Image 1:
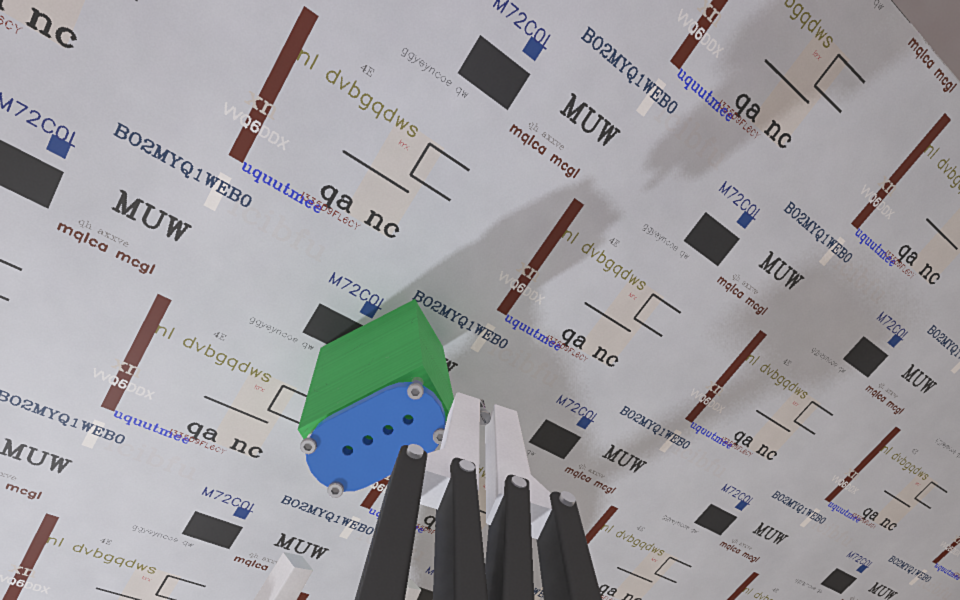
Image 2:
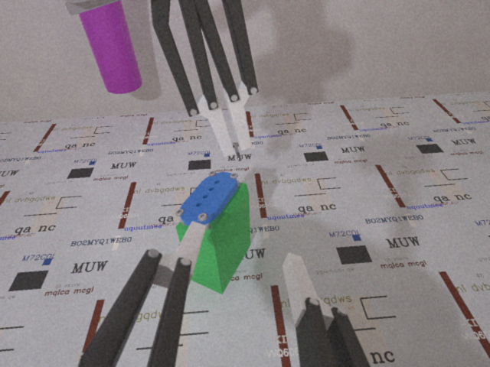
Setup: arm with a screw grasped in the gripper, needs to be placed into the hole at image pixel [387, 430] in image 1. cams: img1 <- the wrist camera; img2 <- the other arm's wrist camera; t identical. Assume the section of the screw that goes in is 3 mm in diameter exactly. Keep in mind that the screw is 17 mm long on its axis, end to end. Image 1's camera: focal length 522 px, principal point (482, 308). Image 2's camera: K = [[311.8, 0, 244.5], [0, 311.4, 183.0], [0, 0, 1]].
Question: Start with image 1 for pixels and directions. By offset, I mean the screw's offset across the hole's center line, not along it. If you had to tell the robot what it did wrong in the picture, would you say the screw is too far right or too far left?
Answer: I'd say it's too far right.
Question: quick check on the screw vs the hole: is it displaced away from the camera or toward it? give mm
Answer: toward the camera, 15.2 mm
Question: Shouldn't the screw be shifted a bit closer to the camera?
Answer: No
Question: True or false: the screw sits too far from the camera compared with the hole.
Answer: False
